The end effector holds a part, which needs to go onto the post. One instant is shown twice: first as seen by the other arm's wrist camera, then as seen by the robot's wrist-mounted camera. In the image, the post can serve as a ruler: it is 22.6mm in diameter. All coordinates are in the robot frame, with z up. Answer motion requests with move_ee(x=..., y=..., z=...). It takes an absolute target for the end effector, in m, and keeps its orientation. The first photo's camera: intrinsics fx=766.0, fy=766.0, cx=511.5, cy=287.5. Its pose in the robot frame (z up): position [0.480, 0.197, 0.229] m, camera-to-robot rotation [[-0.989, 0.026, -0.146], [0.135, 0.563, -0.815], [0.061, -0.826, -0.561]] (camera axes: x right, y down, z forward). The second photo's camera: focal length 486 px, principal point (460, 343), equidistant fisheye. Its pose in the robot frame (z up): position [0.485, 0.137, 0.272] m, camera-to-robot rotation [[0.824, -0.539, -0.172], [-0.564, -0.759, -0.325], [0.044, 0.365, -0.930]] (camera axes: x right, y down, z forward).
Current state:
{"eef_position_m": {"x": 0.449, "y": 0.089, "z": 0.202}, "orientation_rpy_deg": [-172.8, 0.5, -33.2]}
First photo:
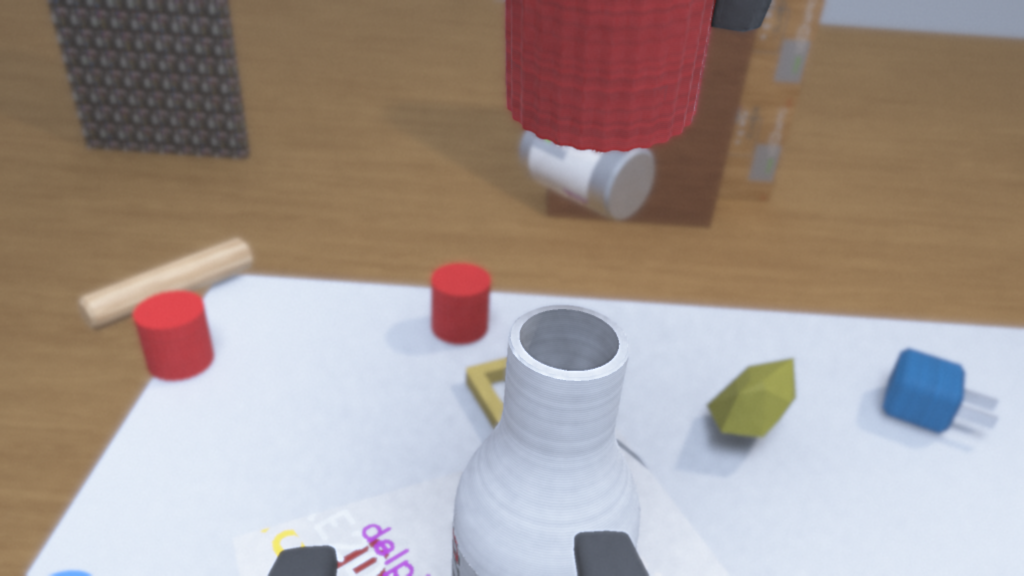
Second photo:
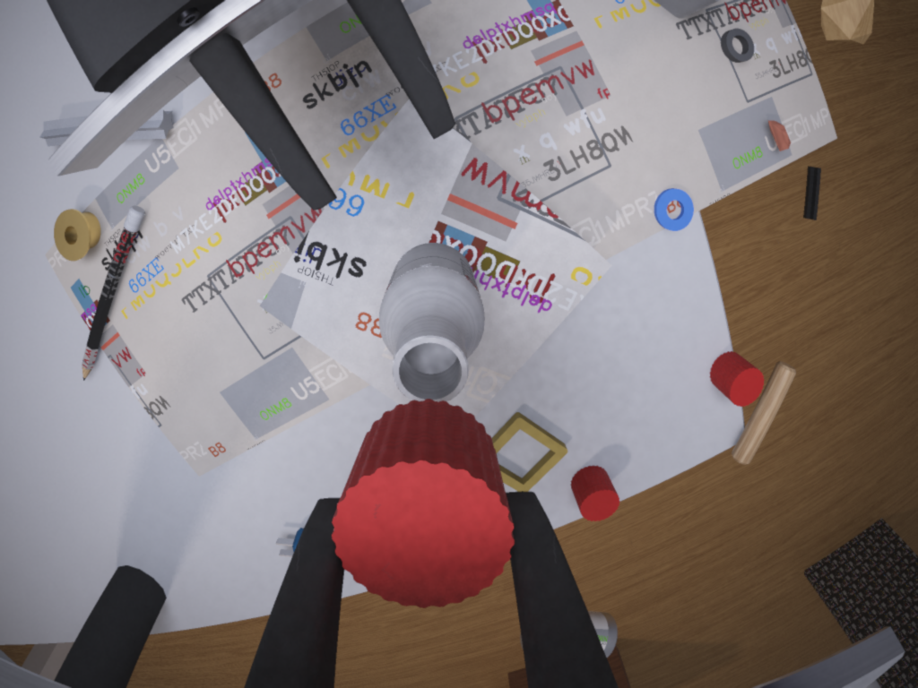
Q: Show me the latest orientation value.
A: [-172.8, 0.5, -33.2]
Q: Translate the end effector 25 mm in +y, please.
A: move_ee(x=0.449, y=0.114, z=0.202)
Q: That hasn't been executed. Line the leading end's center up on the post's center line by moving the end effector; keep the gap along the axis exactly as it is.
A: move_ee(x=0.449, y=0.089, z=0.202)
